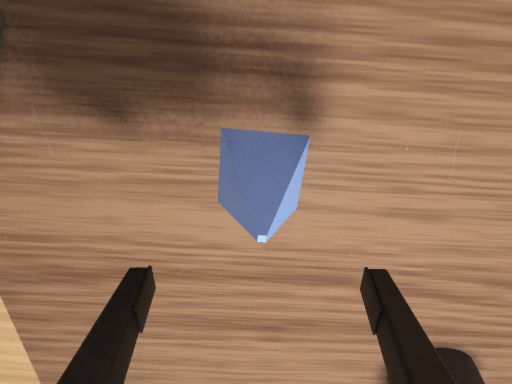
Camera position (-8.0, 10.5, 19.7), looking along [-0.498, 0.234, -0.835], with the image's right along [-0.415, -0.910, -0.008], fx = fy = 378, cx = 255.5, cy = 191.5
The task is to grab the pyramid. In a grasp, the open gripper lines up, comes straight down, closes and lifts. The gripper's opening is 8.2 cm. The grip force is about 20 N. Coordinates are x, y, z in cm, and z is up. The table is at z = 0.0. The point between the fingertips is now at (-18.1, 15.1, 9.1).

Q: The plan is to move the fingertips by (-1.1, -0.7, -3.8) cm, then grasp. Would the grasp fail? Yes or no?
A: No
